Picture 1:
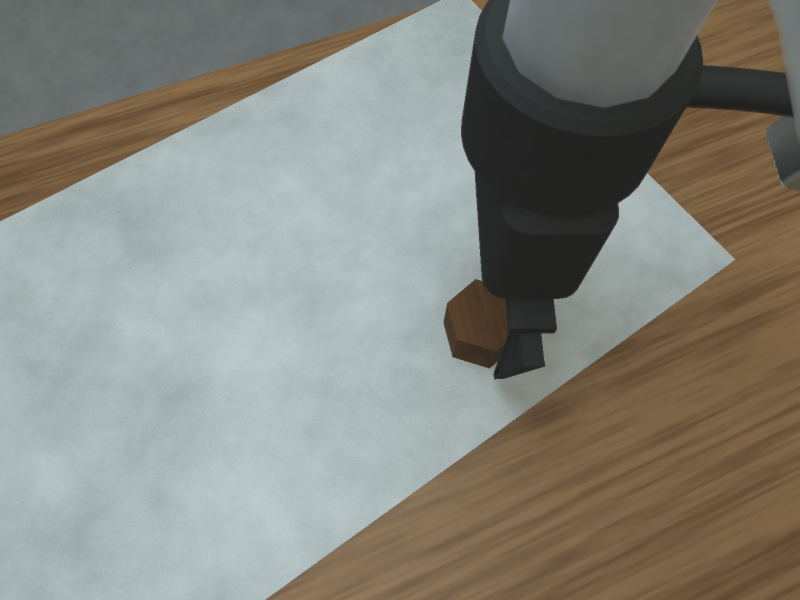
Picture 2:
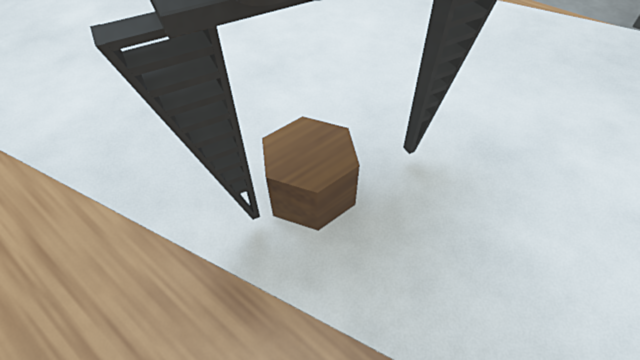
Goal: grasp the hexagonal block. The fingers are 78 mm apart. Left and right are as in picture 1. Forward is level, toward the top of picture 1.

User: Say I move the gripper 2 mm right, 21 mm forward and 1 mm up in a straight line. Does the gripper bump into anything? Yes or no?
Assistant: Yes
